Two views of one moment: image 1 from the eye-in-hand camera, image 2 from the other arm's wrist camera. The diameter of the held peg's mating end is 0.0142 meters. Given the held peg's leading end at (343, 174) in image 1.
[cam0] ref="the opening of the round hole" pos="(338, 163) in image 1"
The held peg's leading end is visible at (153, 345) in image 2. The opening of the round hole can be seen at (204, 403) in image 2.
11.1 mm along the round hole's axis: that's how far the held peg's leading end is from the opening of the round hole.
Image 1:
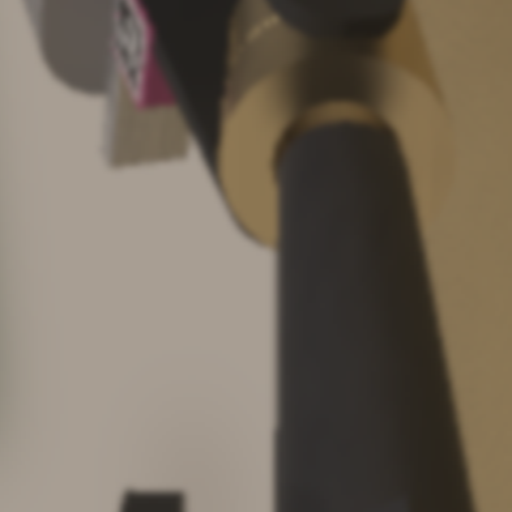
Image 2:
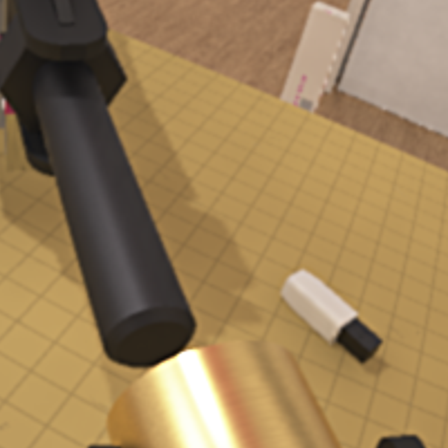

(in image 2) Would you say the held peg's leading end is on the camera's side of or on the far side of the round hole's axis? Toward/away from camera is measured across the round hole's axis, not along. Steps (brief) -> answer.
Image 2: leading end at (153, 345), round hole at (204, 403)
Image 1: leading end at (343, 174), round hole at (338, 163)
Let g be the gap along the axis, d the offset away from image 2's camera, and s the offset to the right in image 2
s ≈ -3.8 mm
In image 2 it looks 10.5 mm out along the axis: 0.88 g - 0.47 d - 0.01 s = 10.5
In image 1 it looks 0.4 mm across the axis (right is positive): 0.9 d - 0.43 s = 0.4
Solving: g = 11.2 mm, d = -1.4 mm
Answer: Camera's side
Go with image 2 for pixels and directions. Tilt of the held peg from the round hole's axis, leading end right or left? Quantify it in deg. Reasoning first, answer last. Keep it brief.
Leading end at (153, 345)
50 mm back along its center line: (82, 142)
If it were straight, that would be at (82, 143)
The difference has a component of 0.8 px right
At about 5.1 px/mm, that's 0.8 / 5.1 = 0.2 mm
Its rear end leans asin(0.2 / 50) = 0° that way
Answer: 0°
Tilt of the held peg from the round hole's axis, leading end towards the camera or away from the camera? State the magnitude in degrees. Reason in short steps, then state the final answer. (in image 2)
Leading end at (153, 345)
50 mm back along its center line: (82, 142)
If it were straight, that would be at (82, 143)
The difference has a component of 0.9 px towards the camera
At about 4.02 px/mm, that's 0.9 / 4.02 = 0.2 mm
Its rear end leans asin(0.2 / 50) = 0° that way
Answer: 0°
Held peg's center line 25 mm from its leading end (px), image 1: (354, 293)
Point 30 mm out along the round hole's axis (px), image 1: (351, 296)
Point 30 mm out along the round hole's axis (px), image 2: (144, 253)
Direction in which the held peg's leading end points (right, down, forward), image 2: [0.30, 0.58, -0.75]
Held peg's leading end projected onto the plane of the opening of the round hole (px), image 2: (176, 408)
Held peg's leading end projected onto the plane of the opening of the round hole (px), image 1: (338, 132)
